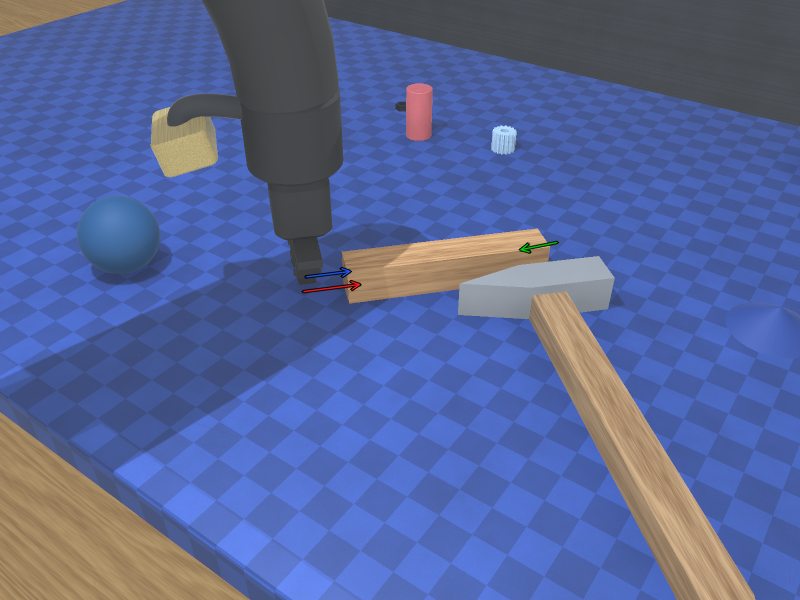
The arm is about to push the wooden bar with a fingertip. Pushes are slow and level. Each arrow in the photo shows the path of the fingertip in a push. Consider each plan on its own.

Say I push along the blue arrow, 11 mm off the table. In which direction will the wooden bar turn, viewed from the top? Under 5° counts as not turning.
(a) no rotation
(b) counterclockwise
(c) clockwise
a

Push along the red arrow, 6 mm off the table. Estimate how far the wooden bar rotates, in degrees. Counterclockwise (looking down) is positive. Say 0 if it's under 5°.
0
